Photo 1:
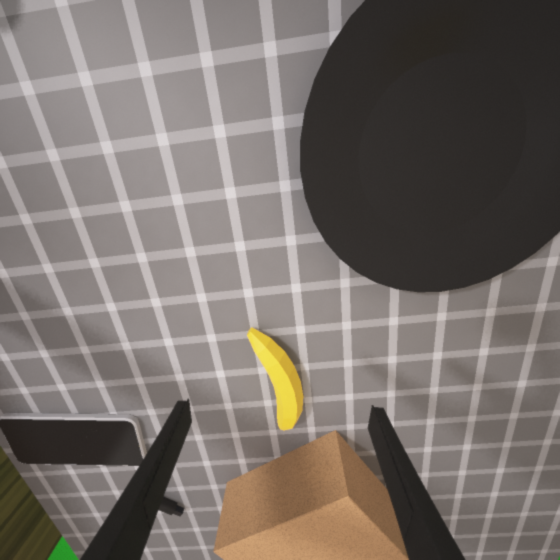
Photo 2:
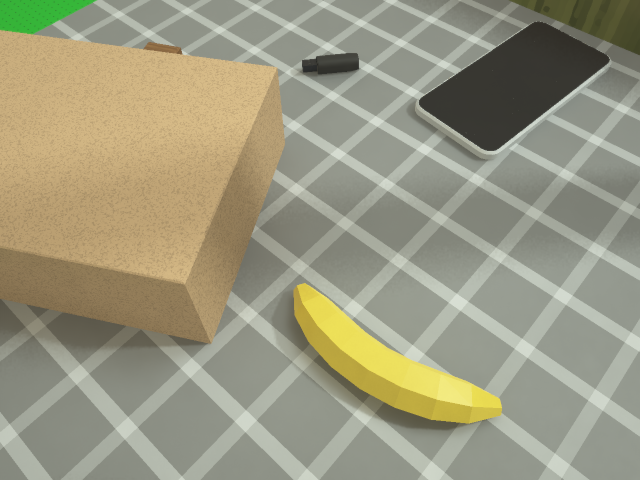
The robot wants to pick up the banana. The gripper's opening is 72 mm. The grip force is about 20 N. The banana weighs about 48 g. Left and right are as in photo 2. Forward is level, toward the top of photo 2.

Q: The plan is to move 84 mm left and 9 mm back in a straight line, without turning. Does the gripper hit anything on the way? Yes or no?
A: No
